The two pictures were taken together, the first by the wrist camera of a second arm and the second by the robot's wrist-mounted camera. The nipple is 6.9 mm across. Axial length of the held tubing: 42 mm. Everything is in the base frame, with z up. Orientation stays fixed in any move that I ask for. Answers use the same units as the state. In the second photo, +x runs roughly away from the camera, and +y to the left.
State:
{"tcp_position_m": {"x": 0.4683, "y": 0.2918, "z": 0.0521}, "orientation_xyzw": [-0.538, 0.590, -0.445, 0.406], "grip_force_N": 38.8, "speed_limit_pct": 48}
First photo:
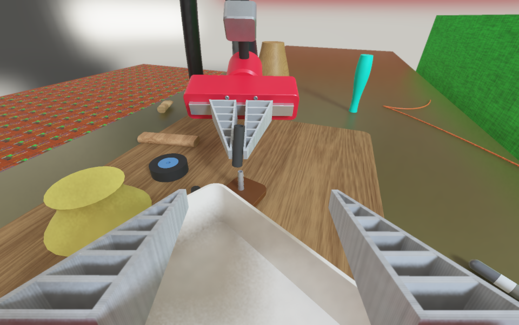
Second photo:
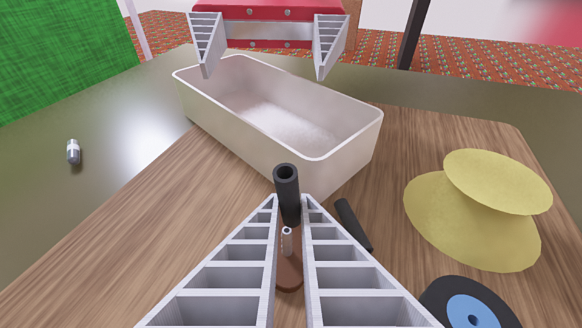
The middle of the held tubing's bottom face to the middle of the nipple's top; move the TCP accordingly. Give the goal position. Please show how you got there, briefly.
Now at {"x": 0.4683, "y": 0.2918, "z": 0.0521}
Move by {"x": -0.0010, "y": 0.0032, "z": -0.0087}
x: 0.4683 - 0.0010 = 0.4673
y: 0.2918 + 0.0032 = 0.2950
z: 0.0521 - 0.0087 = 0.0434
Answer: {"x": 0.4673, "y": 0.2950, "z": 0.0434}

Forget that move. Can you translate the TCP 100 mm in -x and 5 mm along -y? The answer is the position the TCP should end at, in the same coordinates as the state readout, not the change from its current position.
{"x": 0.3683, "y": 0.2868, "z": 0.0521}
